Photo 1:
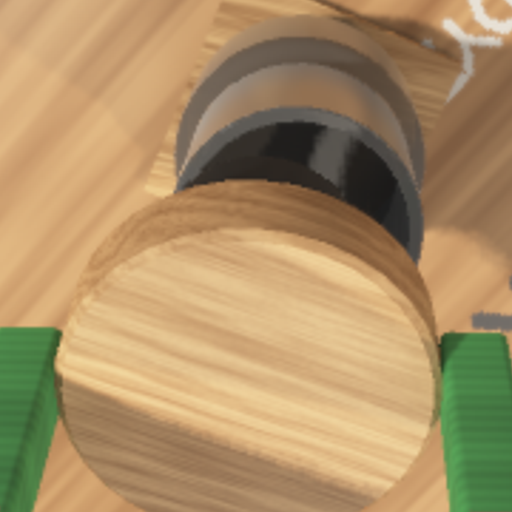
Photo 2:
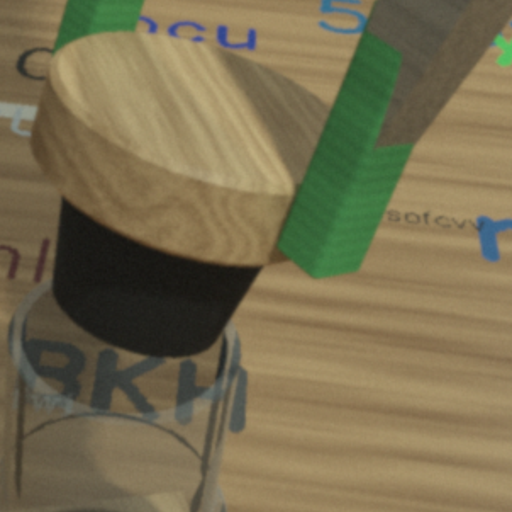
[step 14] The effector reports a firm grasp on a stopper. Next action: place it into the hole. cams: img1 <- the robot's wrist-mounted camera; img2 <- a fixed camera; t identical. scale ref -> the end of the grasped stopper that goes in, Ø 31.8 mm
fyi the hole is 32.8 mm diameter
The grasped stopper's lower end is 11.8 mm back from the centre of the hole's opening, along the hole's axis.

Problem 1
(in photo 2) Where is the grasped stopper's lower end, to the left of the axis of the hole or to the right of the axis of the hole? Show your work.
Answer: Leading end at (136, 303), hole at (124, 338)
Gap along the axis ≈ 11.8 mm
Pushed straight in, it lands at (130, 360)
Its miss has a component of 8.0 px to the right
Scale that way ≈ 6.4 px/mm
Offset = 8.0 / 6.4 = 1.2 mm
Answer: Right
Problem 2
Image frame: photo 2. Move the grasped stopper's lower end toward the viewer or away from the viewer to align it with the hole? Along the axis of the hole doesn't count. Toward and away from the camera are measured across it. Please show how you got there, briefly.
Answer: Photo 2: leading end at (136, 303), hole at (124, 338)
Photo 1: leading end at (261, 241), hole at (296, 232)
Let g be the gap along the axis, d the offset away from photo 2's camera, and s the offset to the right in photo 2
s ≈ 1.3 mm
In photo 2 it looks 5.4 mm out along the axis: 0.74 g + 0.68 d = 5.4
In photo 1 it looks -4.6 mm across the axis (right is positive): 0.79 d - 0.61 s = -4.6
Solving: g = 11.7 mm, d = -4.8 mm
Answer: Away
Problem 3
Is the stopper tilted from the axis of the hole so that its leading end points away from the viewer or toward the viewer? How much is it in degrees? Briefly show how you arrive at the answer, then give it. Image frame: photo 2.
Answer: If it were straight, the stopper would be seen about 49° from end-on
It's seen about 59° from end-on
Its rear end leans 59 - 49 = 10° away from the viewer, so its leading end points toward the viewer
Answer: Toward, 10°
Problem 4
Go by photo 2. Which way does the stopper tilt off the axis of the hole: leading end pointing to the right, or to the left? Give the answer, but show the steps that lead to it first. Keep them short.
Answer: Leading end at (136, 303)
30 mm back along its center line: (198, 128)
If it were straight, that would be at (155, 137)
The difference has a component of 41.6 px to the right
At about 7.31 px/mm, that's 41.6 / 7.31 = 5.7 mm
Its rear end leans asin(5.7 / 30) = 11° that way, so its leading end points to the left
Answer: Left
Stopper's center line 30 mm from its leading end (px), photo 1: (250, 377)
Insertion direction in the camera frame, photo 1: [-0.02, -0.26, 0.97]
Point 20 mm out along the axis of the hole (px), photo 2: (135, 239)
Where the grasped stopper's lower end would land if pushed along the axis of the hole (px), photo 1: (264, 217)
